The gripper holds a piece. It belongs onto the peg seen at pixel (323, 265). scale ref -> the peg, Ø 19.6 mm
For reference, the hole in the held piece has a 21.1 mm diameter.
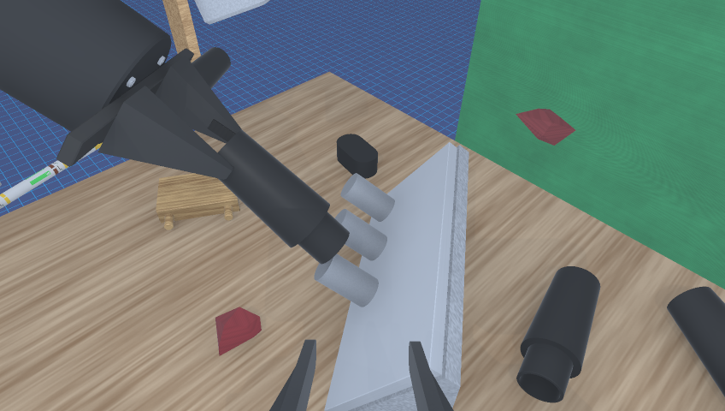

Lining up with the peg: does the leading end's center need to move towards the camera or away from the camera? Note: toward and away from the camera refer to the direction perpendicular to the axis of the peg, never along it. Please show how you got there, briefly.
Leading end at (334, 247), peg at (323, 265)
Gap along the axis ≈ 2.7 mm
Pushed straight on, it lands at (338, 250)
Its miss has a component of 4.6 px towards the camera
Scale that way ≈ 0.54 px/mm
Offset = 4.6 / 0.54 = 8.5 mm
So: Away

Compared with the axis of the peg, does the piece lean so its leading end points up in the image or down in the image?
Down

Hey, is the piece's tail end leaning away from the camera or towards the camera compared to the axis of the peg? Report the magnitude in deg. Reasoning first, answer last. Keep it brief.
If it were straight, the piece would be seen about 72° from end-on
It's seen about 75° from end-on
Its tail end leans 75 - 72 = 3° away from the camera, so its leading end points towards the camera
So: Away, 3 degrees

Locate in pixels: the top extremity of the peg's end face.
(332, 251)

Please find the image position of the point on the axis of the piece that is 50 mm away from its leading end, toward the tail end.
(268, 188)

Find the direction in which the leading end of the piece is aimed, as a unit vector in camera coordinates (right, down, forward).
[0.71, 0.67, 0.24]

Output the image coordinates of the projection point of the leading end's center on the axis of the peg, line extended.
(320, 263)

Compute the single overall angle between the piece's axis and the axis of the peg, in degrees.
10 degrees
